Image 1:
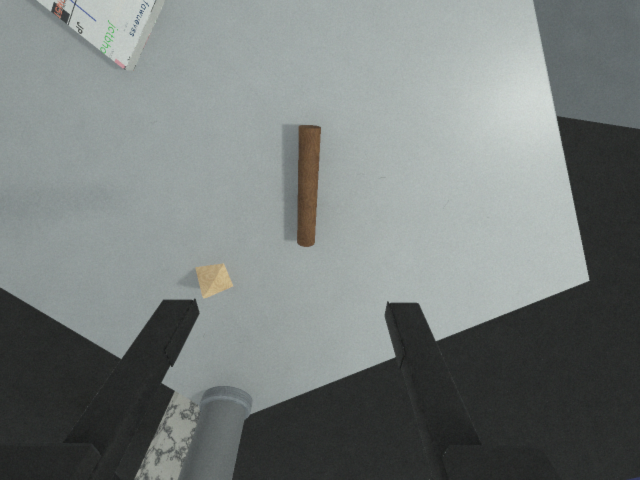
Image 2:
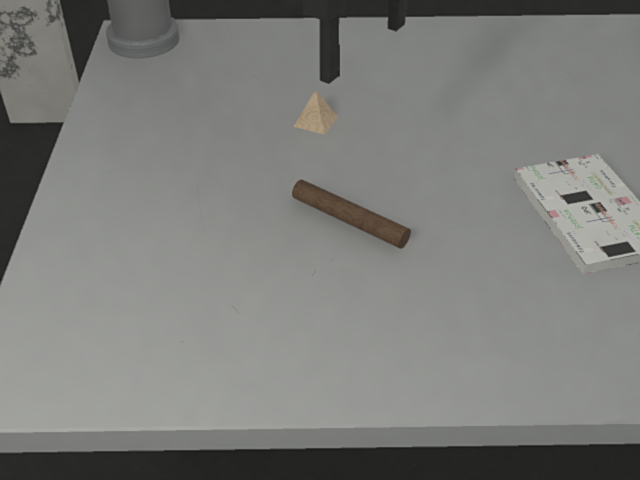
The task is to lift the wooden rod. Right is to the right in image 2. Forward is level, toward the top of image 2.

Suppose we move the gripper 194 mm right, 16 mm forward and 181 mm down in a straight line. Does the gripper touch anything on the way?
Yes.
